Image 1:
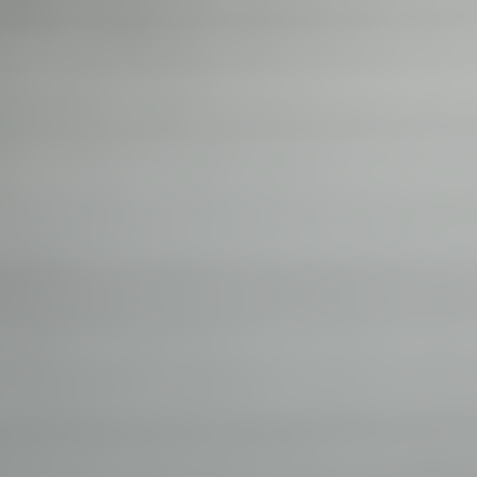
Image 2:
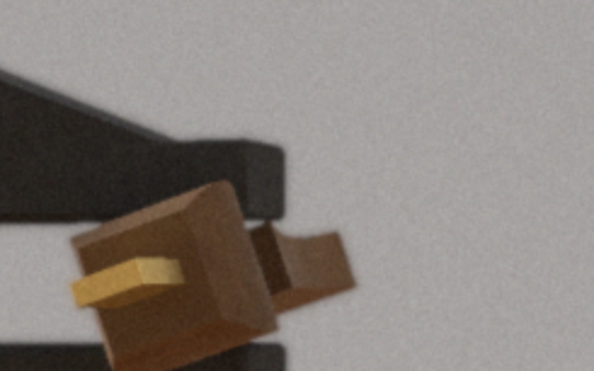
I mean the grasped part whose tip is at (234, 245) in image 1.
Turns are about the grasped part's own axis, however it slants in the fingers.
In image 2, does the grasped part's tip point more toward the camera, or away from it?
Toward
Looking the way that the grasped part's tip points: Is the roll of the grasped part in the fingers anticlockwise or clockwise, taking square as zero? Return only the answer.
Clockwise
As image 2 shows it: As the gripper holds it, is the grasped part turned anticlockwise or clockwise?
Anticlockwise
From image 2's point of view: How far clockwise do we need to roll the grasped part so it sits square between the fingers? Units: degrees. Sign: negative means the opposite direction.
19
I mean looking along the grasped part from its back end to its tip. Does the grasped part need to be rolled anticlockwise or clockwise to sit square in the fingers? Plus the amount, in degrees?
Anticlockwise, 19°
